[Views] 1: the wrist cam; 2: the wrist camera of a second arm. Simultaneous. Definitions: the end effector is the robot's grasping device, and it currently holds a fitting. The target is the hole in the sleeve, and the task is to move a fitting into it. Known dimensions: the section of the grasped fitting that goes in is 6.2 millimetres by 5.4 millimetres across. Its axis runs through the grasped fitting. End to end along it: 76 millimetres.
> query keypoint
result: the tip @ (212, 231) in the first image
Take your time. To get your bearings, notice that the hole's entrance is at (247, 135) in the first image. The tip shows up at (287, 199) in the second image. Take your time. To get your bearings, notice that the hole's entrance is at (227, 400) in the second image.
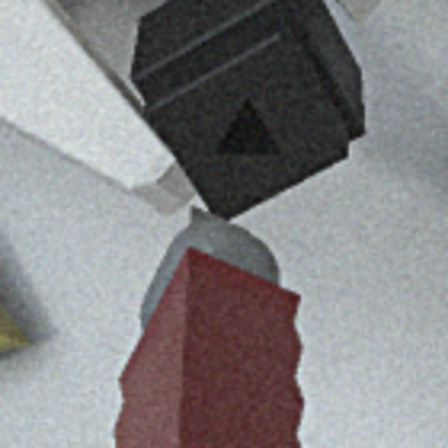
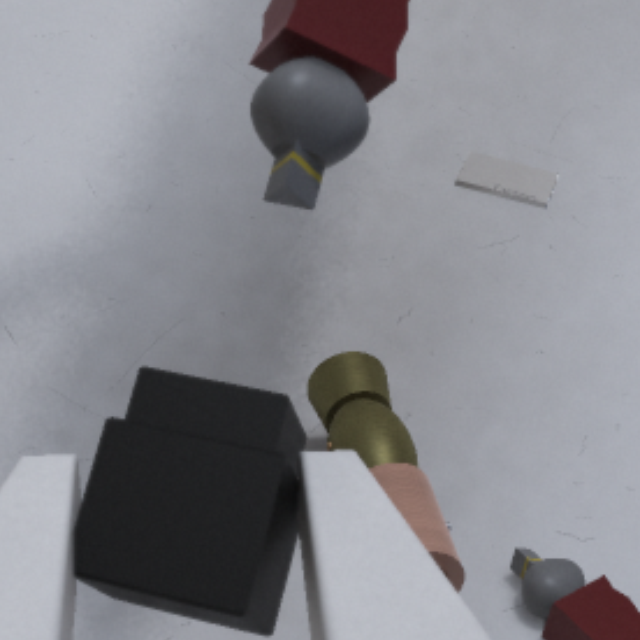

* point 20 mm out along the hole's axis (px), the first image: (243, 228)
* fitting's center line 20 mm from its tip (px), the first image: (207, 351)
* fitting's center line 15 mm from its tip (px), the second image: (316, 91)
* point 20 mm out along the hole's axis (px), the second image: (269, 240)
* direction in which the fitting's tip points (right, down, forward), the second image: [-0.26, 0.90, -0.36]
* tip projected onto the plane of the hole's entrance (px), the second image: (235, 395)
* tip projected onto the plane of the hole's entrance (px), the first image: (220, 118)
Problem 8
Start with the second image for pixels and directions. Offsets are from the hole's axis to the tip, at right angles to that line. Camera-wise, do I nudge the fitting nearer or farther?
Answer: farther
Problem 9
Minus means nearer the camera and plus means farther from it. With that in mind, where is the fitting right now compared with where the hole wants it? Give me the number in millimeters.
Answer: -3.4 mm
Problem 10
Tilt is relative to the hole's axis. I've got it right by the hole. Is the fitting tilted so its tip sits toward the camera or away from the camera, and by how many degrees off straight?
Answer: Tip toward the camera, 2°
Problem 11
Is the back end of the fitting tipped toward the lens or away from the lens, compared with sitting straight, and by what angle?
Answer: Away from the lens, 2°
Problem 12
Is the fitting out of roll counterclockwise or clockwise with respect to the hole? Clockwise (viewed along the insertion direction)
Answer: counterclockwise
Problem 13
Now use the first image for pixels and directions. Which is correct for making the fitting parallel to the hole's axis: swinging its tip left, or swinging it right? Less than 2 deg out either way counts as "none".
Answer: none
